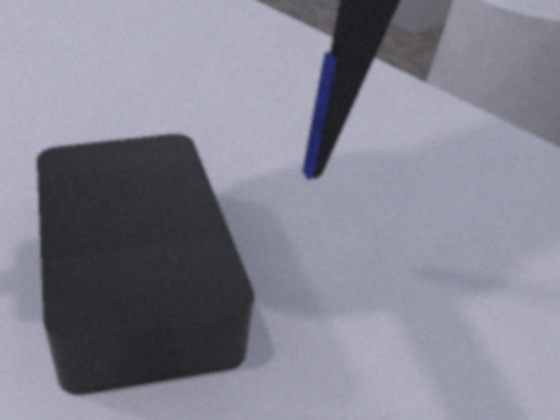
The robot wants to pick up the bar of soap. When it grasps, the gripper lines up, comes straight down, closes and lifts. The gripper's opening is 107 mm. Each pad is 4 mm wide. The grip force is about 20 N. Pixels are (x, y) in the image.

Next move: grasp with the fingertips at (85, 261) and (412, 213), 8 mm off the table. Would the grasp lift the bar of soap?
No
